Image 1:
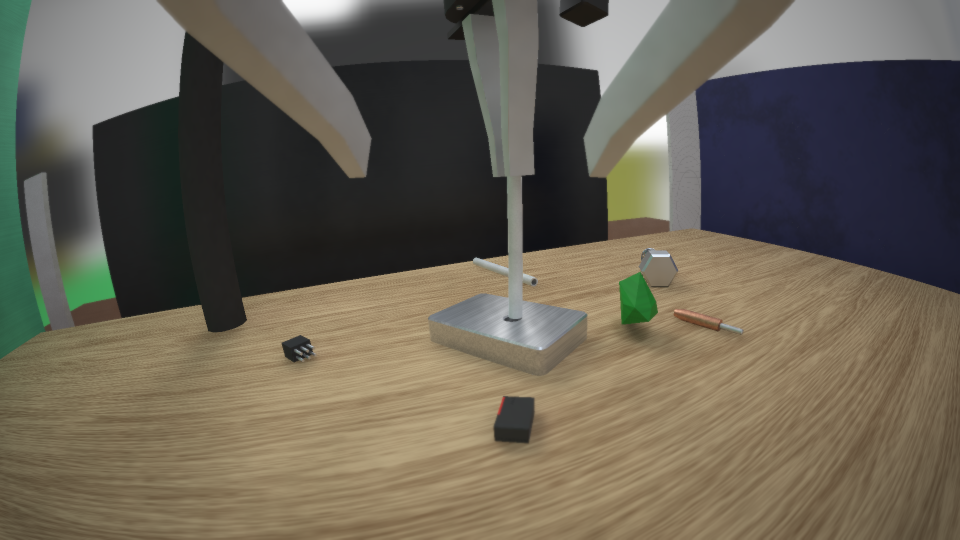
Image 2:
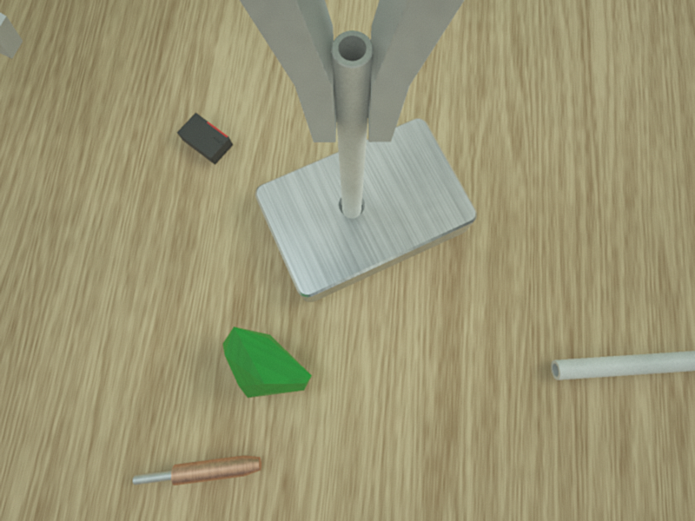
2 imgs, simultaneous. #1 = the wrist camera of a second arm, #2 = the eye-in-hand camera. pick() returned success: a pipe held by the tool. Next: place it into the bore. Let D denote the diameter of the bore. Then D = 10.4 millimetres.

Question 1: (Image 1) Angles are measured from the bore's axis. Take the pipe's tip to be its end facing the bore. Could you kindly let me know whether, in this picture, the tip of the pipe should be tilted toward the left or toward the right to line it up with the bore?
The tip should be tilted toward the right.
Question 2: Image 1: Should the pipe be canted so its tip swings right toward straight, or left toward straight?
Right
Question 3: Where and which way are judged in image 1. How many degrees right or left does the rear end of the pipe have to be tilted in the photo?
3° left.
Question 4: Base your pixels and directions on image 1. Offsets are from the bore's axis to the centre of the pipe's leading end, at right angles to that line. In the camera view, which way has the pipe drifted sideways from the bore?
To the right
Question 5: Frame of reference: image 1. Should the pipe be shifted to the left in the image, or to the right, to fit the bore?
It should be shifted to the left.
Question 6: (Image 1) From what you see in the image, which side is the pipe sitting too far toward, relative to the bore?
The right
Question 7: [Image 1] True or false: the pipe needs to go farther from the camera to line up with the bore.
False
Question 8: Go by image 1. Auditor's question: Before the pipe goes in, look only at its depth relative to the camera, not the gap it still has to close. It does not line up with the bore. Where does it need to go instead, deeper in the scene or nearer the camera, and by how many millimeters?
Nearer the camera, 1.2 mm
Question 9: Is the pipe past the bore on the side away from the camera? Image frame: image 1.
Yes
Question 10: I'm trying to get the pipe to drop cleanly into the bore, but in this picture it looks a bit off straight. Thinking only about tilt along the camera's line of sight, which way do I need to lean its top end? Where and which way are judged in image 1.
Toward the camera
